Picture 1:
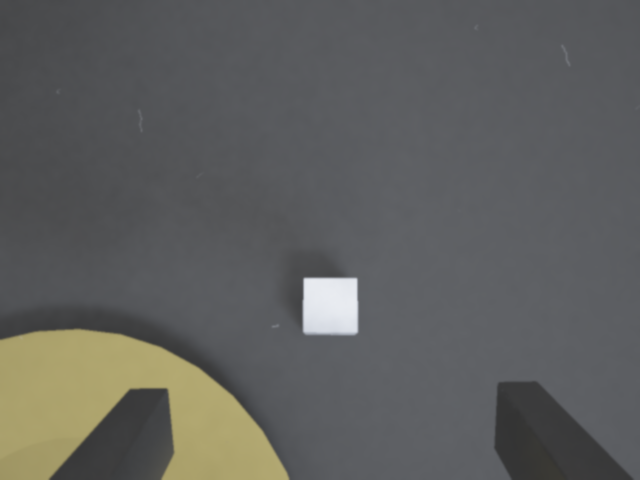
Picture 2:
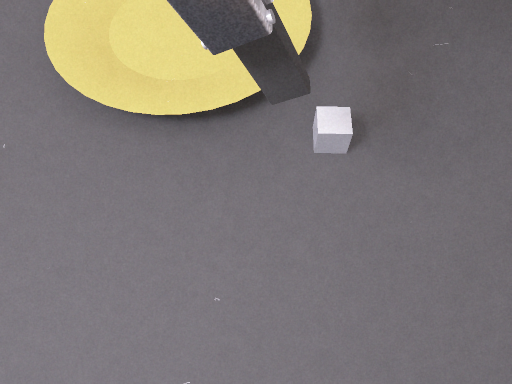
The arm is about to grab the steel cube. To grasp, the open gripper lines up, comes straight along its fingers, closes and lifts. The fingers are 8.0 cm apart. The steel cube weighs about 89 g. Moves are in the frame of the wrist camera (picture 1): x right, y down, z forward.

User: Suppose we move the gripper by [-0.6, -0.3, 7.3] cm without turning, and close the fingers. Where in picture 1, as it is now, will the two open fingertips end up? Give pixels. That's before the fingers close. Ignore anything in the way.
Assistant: [211, 346] and [412, 342]

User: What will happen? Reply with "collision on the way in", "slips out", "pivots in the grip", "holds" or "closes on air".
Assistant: closes on air
